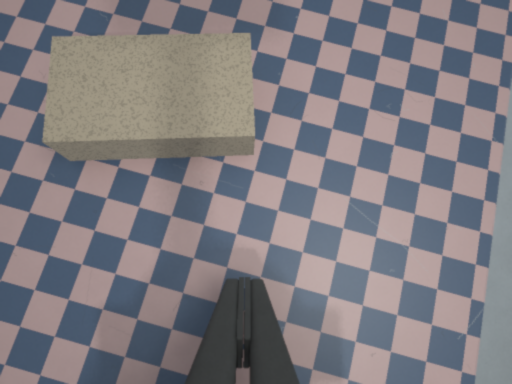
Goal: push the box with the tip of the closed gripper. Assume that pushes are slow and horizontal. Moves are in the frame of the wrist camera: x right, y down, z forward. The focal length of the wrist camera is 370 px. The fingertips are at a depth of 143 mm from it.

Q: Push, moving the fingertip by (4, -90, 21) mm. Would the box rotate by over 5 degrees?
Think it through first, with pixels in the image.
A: The push goes from (244, 291) to (254, 76).
In the image, it goes mostly up.
The center of mass is at (157, 98).
The push's line passes right of the center of mass.
Pushing up, right of the center of mass, turns it counterclockwise.
Answer: Yes.
